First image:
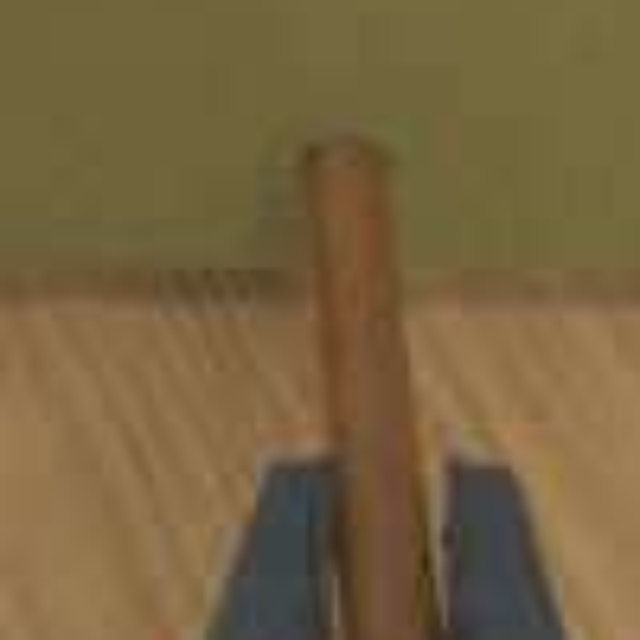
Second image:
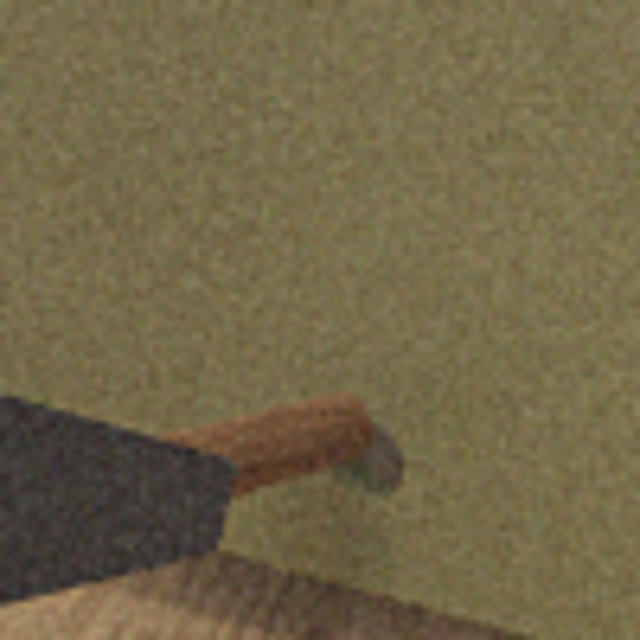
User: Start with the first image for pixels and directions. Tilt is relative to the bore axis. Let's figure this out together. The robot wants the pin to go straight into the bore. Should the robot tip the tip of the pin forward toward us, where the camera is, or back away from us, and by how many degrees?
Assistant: Forward toward us, 6 degrees.
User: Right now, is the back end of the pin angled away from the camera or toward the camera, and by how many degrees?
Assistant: Toward the camera, 6 degrees
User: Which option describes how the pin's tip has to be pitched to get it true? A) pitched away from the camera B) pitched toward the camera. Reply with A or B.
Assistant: B
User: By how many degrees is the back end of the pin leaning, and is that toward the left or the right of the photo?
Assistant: 5°, toward the right.
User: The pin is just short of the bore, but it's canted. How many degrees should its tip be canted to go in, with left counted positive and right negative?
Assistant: -5°
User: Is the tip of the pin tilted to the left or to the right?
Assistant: The tip is tilted to the left.
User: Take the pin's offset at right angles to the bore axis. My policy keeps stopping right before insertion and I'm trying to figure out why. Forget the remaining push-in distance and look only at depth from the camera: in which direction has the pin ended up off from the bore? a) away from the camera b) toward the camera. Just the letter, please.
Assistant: b
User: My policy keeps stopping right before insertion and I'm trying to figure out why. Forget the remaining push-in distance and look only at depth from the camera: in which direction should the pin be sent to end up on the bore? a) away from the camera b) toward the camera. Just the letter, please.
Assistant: a
